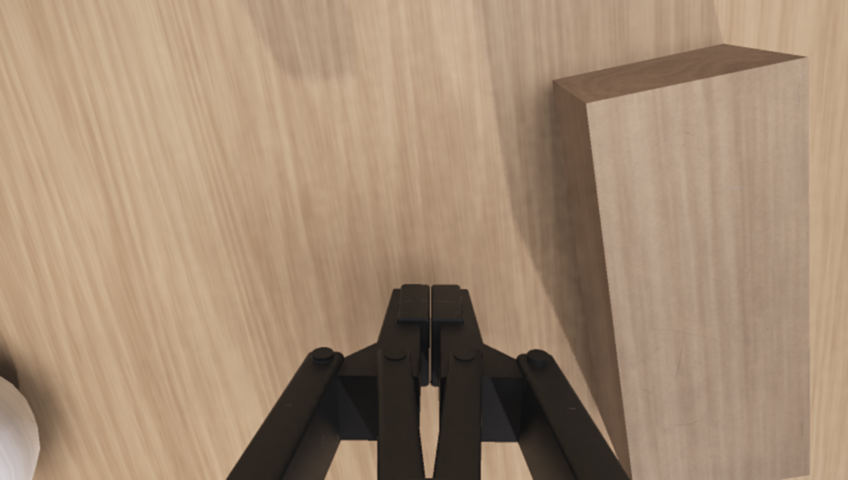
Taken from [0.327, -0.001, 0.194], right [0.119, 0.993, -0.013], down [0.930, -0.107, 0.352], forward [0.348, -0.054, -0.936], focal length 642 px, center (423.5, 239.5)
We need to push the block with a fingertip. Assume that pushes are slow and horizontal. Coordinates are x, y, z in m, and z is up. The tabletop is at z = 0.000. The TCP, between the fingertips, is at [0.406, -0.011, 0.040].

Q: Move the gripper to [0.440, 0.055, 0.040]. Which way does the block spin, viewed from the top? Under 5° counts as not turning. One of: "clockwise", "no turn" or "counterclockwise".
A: counterclockwise

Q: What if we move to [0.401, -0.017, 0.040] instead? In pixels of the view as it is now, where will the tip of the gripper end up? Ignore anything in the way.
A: [407, 298]

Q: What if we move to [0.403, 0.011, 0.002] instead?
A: [498, 244]
